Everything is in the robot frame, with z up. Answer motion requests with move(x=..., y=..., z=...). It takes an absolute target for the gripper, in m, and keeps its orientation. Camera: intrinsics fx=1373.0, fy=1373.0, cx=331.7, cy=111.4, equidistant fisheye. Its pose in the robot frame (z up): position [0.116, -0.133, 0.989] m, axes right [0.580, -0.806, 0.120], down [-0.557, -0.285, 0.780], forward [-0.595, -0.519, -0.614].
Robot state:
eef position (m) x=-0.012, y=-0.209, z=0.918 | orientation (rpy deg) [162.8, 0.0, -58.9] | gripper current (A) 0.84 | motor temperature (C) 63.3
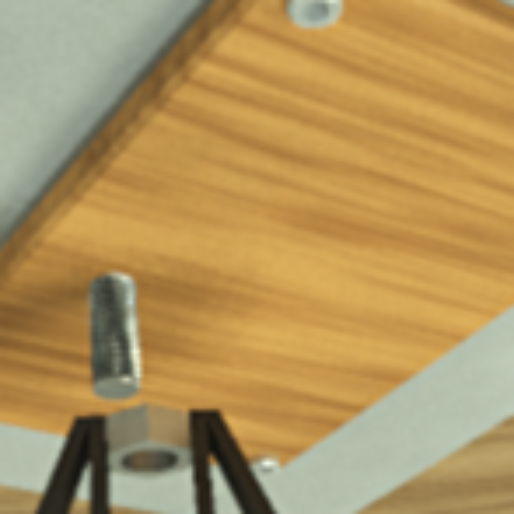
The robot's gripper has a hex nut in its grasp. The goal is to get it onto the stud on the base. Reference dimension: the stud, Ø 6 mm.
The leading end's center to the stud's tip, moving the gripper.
move(x=-0.012, y=-0.205, z=0.915)
